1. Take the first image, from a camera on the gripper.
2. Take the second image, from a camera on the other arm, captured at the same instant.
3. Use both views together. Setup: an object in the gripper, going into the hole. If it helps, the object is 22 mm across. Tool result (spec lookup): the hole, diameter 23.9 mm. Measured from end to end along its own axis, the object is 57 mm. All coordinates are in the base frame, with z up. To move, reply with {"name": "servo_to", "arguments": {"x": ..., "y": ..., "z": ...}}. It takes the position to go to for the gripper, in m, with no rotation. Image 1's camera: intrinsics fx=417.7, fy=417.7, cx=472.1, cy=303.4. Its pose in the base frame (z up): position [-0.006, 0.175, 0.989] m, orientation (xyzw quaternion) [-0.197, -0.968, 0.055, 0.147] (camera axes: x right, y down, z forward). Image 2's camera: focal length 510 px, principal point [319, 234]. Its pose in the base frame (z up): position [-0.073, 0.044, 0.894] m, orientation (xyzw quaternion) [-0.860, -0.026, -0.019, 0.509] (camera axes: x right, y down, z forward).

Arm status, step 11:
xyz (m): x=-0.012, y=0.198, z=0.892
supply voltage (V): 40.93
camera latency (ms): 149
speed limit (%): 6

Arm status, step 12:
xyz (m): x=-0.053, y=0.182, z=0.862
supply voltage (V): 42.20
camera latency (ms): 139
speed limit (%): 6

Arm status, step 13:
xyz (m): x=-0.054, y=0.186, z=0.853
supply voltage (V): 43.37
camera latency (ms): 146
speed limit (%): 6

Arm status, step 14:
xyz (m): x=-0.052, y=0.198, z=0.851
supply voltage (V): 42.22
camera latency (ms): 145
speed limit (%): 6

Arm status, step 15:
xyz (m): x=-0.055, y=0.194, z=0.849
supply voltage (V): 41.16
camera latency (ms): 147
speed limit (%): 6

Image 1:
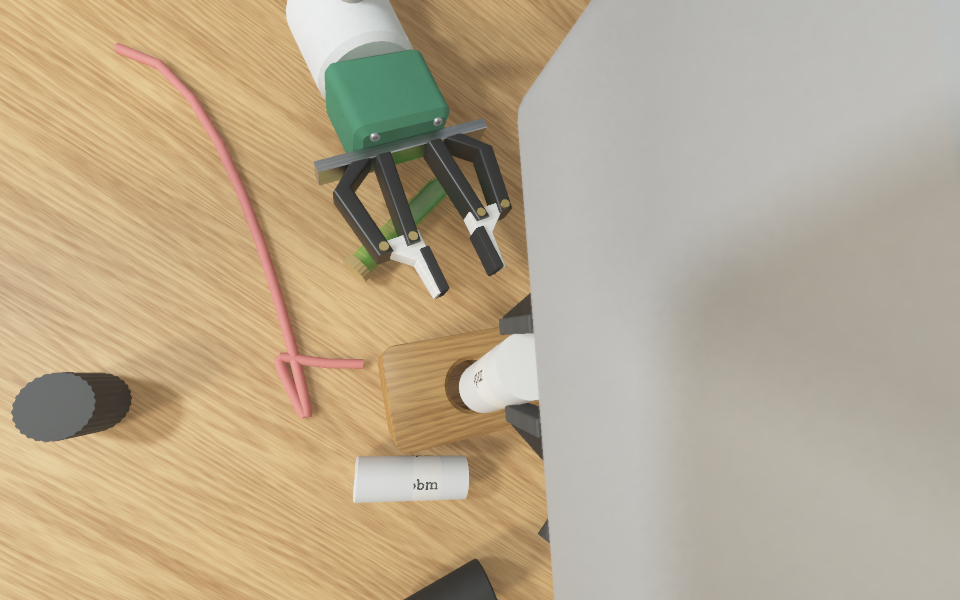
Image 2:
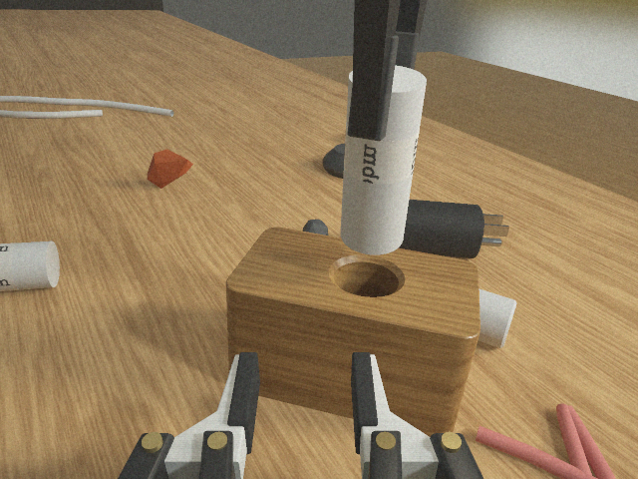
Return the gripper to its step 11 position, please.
{"name": "servo_to", "arguments": {"x": -0.012, "y": 0.198, "z": 0.892}}
